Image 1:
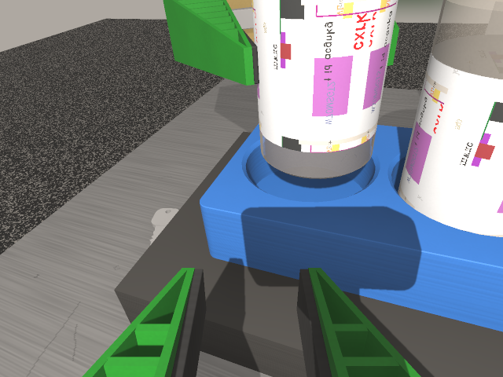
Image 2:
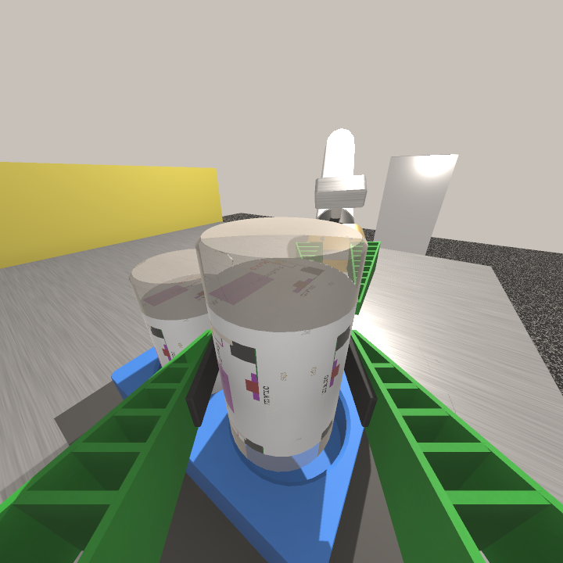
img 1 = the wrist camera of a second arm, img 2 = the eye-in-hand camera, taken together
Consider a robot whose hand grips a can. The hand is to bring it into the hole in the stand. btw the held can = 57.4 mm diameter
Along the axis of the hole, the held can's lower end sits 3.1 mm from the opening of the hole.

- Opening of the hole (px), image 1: (308, 159)
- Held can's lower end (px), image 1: (315, 149)
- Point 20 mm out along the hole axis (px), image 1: (310, 124)
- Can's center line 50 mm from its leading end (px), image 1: (320, 51)
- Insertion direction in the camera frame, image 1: [0.07, 0.80, 0.60]
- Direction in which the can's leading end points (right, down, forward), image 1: [0.07, 0.80, 0.60]
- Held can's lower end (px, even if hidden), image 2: (281, 410)
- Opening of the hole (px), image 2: (289, 407)
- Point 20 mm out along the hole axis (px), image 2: (289, 385)
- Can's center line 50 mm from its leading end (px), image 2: (281, 344)
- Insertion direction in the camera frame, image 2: [0.00, 0.89, 0.46]
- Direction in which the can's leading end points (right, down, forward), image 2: [0.00, 0.89, 0.46]
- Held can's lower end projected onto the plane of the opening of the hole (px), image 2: (281, 413)
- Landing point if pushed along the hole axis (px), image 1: (314, 154)
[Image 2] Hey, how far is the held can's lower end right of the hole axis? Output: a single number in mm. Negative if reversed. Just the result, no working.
-4
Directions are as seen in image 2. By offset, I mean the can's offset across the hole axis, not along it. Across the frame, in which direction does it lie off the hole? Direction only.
left
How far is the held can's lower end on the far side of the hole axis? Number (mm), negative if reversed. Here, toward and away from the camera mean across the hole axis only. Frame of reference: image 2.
-4
